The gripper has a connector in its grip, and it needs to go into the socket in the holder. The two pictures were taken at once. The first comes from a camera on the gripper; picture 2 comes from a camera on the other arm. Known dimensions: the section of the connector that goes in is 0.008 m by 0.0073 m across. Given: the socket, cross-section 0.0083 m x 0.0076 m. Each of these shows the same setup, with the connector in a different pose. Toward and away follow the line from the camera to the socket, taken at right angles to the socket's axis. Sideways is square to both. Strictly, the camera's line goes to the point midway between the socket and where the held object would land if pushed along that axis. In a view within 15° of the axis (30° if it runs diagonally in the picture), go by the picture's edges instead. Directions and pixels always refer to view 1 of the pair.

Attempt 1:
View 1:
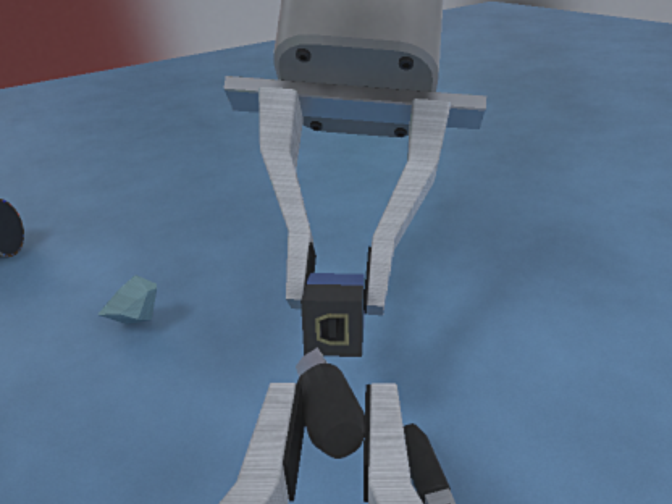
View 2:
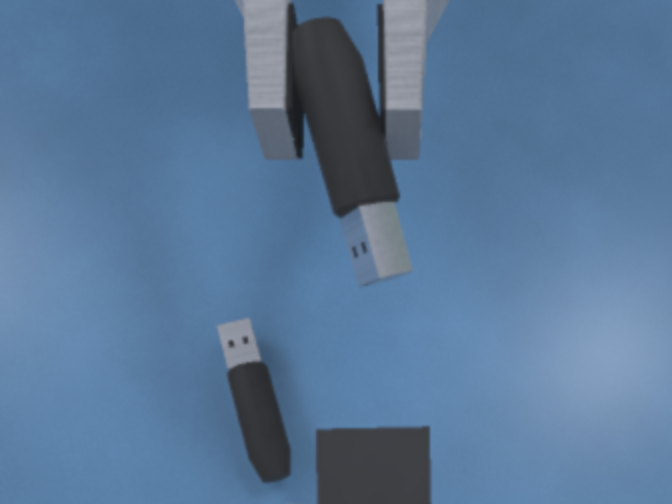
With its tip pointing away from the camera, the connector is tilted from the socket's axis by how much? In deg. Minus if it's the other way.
13
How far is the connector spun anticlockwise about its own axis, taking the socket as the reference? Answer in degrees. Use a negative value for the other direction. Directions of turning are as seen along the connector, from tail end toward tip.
28
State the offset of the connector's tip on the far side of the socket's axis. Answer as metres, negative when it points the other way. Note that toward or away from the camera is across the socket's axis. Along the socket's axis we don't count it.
-0.001
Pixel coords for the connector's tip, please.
(313, 367)
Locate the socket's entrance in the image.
(332, 329)
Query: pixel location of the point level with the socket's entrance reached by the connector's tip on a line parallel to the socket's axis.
(322, 323)

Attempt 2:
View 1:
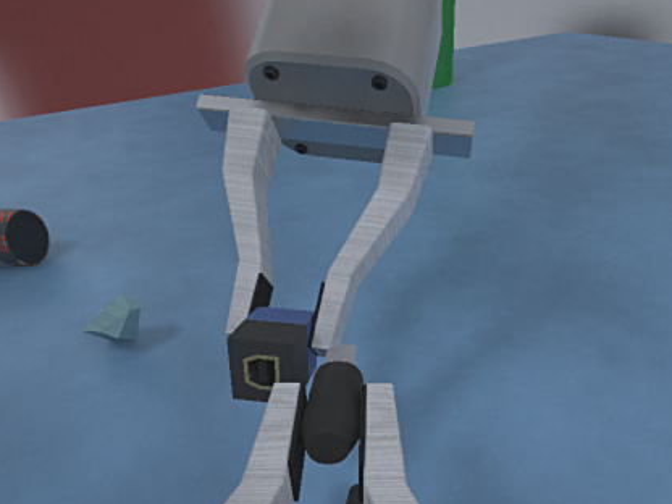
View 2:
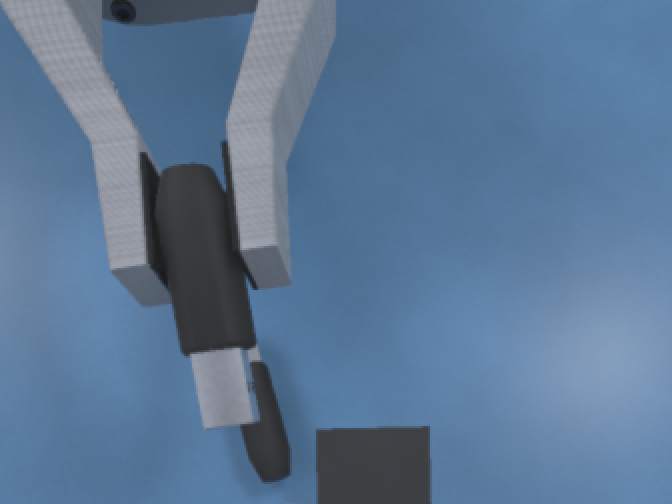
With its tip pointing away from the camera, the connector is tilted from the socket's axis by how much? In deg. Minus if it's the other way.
7
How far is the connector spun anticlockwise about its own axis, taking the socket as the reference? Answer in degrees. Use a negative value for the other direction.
1
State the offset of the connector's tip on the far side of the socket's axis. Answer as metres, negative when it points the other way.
-0.017
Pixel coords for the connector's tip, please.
(342, 358)
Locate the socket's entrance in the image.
(261, 372)
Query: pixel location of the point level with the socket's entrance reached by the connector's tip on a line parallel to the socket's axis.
(342, 357)

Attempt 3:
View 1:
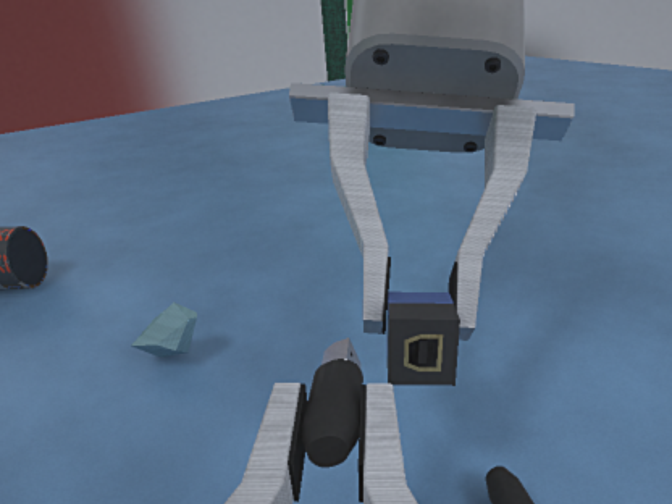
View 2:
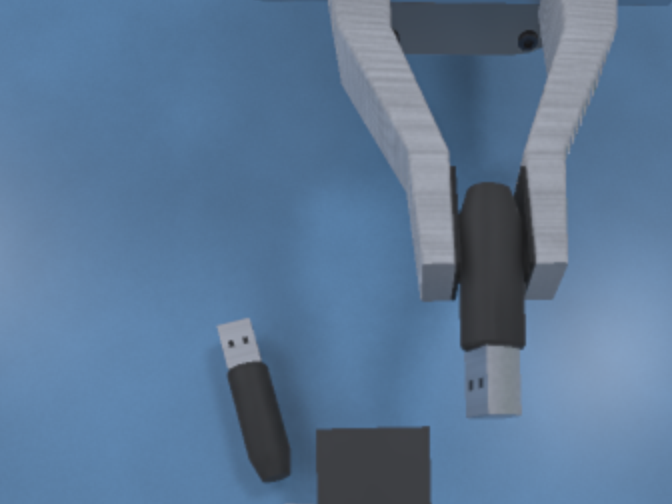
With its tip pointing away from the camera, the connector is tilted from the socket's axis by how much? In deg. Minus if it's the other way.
-2
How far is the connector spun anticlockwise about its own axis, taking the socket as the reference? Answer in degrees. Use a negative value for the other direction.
22
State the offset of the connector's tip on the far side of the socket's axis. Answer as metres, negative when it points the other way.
-0.001
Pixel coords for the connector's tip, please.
(342, 354)
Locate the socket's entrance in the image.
(423, 353)
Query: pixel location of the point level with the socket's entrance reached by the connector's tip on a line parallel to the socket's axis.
(342, 352)

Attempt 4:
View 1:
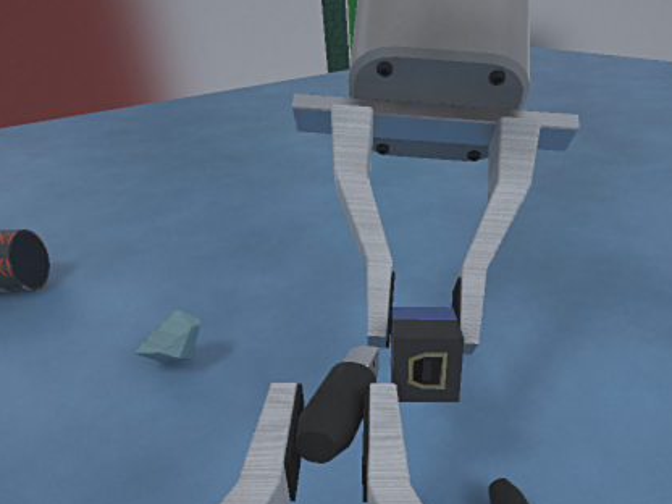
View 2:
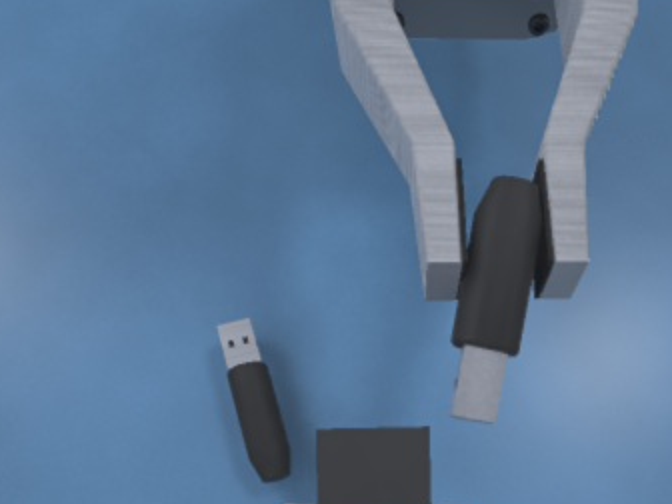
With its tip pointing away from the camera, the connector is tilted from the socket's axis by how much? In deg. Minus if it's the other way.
3
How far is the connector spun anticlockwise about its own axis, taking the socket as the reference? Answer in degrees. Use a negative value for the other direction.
0
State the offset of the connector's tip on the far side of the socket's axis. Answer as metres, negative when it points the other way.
-0.005
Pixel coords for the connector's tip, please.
(364, 359)
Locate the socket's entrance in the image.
(427, 371)
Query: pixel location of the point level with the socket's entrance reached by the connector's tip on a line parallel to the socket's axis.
(364, 358)
